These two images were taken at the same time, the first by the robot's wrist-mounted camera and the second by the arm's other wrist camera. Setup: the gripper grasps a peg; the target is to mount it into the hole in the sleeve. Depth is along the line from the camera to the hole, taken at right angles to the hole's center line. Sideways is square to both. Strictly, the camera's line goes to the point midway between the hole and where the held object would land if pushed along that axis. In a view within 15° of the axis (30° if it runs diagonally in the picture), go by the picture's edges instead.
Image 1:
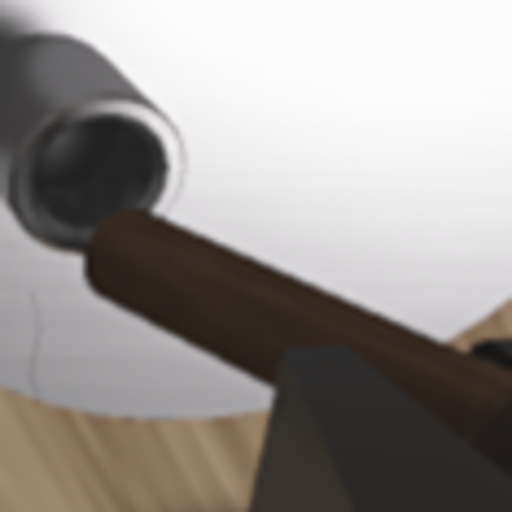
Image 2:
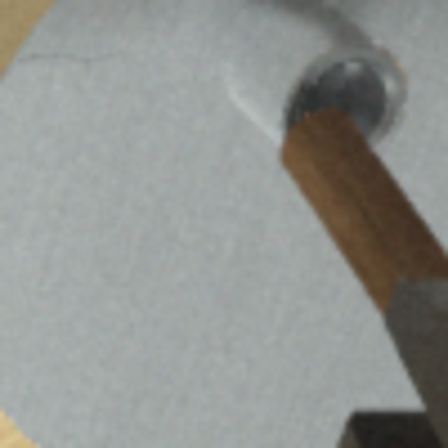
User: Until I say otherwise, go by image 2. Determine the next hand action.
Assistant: Swing the peg's tail end 9° toward the top of the picture and 14° to the near side, pivoting on its tip. Shift the peg 3.6 mm toward the top of the picture and 3.3 mm to the far side. Then slide it straight in.
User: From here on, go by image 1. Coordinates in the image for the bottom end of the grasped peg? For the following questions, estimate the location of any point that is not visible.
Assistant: (122, 253)
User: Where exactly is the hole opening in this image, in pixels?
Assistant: (98, 178)
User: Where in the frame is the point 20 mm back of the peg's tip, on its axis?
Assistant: (316, 347)
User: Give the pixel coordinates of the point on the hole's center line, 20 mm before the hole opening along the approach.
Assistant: (208, 304)
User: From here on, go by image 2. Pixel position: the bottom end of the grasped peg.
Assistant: (313, 137)
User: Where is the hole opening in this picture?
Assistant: (347, 112)
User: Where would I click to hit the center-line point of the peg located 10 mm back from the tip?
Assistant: (369, 217)
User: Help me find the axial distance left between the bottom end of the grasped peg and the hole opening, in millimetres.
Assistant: 2.9
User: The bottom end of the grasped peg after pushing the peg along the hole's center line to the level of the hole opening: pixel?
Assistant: (298, 122)
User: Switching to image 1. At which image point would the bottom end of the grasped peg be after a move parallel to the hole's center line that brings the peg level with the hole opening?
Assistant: (107, 236)
